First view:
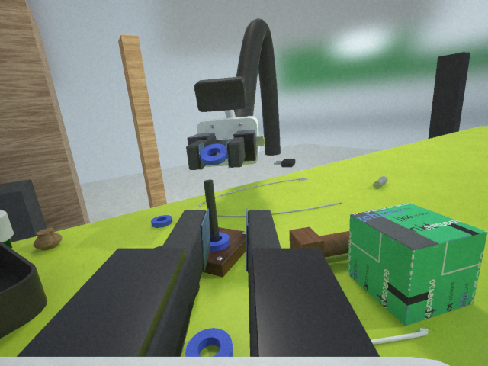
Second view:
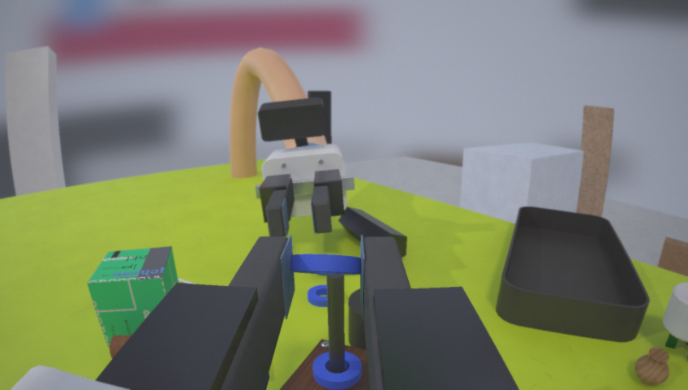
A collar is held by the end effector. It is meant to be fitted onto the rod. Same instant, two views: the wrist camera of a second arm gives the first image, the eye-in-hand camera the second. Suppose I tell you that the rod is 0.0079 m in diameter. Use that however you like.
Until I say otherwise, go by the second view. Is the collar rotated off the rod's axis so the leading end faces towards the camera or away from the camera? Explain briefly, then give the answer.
If it were straight, the collar would be seen about 63° from end-on
It's seen about 92° from end-on
Its top leans 92 - 63 = 29° away from the camera, so its leading end points towards the camera
=> towards
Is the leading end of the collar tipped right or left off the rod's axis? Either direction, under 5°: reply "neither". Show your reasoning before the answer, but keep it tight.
Leading end at (325, 273)
10 mm back along its center line: (326, 245)
If it were straight, that would be at (324, 247)
The difference has a component of 1.6 px right
At about 2.86 px/mm, that's 1.6 / 2.86 = 0.6 mm
Its top leans asin(0.6 / 10) = 3° that way, so its leading end points left
=> neither
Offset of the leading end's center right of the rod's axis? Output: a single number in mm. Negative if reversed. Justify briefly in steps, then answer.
Leading end at (325, 273), rod at (335, 274)
Gap along the axis ≈ 14.8 mm
Pushed straight on, it lands at (326, 308)
Its miss has a component of 9.3 px left
Scale that way ≈ 2.47 px/mm
Offset = 9.3 / 2.47 = 3.8 mm
=> -3.8
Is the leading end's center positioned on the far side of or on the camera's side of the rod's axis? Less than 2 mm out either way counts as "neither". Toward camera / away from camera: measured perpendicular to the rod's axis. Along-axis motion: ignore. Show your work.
The second view: leading end at (325, 273), rod at (335, 274)
The first view: leading end at (215, 156), rod at (208, 180)
Let g be the gap along the axis, d the offset away from the second view's camera, and s the offset to the right in the second view
s ≈ -3.8 mm
In the second view it looks 0.3 mm out along the axis: 0.89 g + 0.45 d + 0.01 s = 0.3
In the first view it looks 21.2 mm out along the axis: 0.97 g - 0.25 d + 0.05 s = 21.2
Solving: g = 14.7 mm, d = -28.4 mm
=> camera's side
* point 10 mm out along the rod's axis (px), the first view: (206, 169)
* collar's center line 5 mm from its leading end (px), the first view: (213, 152)
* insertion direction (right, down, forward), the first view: [0.08, 0.96, 0.27]
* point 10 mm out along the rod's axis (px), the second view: (334, 253)
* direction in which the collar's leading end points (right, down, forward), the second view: [-0.03, 0.97, -0.23]
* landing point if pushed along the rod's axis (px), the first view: (216, 172)
